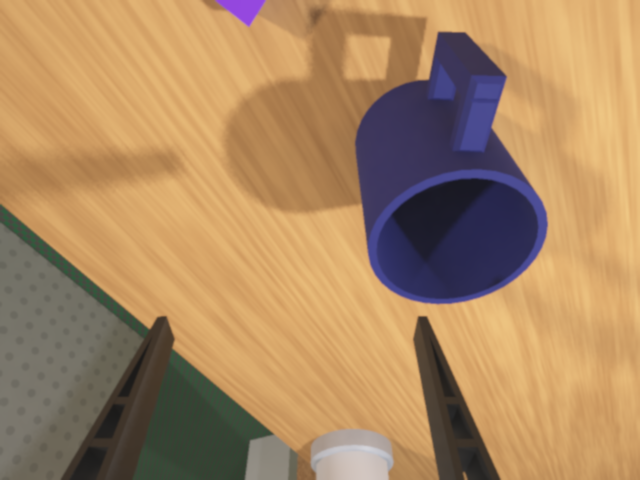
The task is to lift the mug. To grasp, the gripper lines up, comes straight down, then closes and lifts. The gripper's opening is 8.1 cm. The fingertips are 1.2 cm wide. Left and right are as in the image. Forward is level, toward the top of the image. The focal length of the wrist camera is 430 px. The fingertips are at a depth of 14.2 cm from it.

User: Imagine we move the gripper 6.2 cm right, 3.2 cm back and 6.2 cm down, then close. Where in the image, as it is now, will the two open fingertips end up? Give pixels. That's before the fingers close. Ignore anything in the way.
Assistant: [346, 268] and [512, 268]

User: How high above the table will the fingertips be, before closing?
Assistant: 6.7 cm

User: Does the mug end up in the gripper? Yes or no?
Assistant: No
